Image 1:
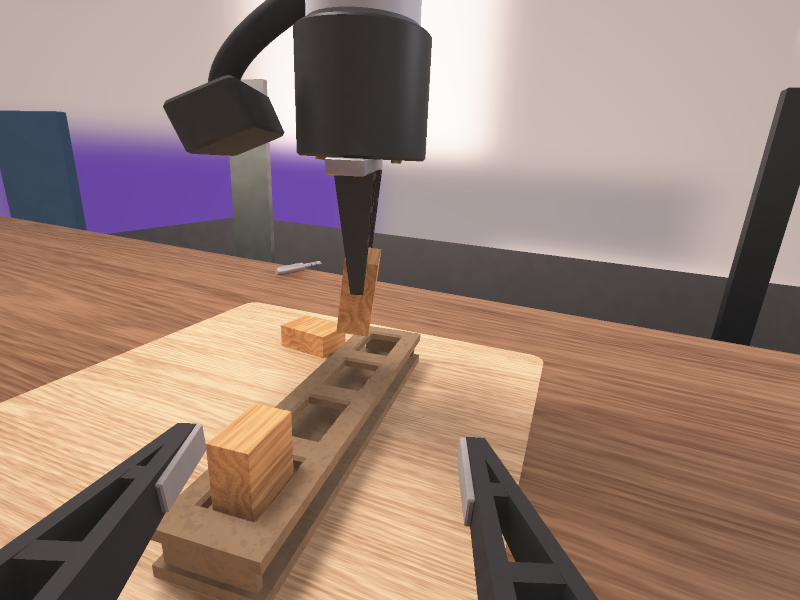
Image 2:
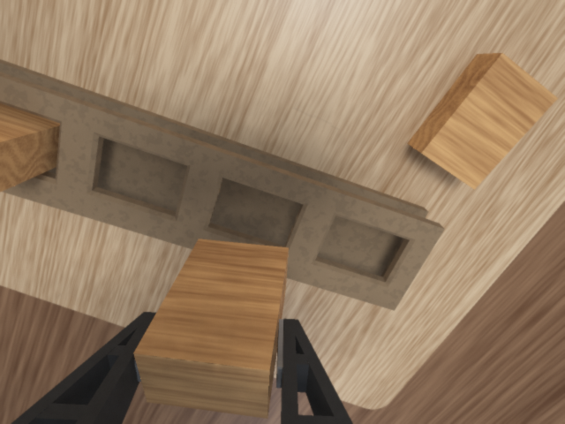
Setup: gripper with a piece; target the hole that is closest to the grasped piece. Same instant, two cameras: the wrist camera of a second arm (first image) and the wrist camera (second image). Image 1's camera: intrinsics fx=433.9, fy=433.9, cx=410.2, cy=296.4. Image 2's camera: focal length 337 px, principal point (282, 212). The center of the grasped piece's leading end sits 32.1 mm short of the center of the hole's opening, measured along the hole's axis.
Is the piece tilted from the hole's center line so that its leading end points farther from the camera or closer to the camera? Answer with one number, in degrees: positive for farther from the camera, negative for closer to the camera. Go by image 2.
-7.2

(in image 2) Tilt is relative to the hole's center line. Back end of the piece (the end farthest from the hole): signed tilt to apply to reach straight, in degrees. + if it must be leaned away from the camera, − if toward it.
-7.2°

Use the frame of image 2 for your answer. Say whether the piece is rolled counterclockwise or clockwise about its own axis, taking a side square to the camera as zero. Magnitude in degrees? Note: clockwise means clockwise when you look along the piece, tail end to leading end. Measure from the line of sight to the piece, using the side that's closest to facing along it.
Counterclockwise, 14.8°

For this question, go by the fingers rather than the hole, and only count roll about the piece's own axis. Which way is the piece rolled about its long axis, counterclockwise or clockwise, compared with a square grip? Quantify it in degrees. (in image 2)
Counterclockwise, 0.3°

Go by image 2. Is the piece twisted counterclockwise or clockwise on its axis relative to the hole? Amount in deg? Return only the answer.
Counterclockwise, 16.5°

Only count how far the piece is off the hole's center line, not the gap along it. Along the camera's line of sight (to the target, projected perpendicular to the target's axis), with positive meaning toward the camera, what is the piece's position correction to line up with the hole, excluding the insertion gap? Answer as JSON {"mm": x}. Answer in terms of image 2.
{"mm": 2.1}

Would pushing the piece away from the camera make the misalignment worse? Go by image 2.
Yes

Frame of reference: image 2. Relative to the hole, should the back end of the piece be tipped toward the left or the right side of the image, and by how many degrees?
Toward the right side, 3.9 degrees

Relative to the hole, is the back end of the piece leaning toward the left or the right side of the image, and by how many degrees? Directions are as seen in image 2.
Toward the left side, 3.9 degrees
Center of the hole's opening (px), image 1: (351, 372)
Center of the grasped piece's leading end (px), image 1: (355, 323)
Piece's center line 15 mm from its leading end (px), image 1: (358, 299)
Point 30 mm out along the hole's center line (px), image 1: (351, 325)
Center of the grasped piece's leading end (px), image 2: (243, 265)
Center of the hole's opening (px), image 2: (254, 217)
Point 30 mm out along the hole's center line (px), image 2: (246, 256)
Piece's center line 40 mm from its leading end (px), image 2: (205, 381)
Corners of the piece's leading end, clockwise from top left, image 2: (198, 238), (288, 247), (285, 289), (202, 280)
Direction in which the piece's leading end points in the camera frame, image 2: [0.11, -0.50, 0.86]
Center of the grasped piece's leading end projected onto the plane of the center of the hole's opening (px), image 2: (252, 221)
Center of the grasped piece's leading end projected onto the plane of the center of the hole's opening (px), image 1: (354, 373)
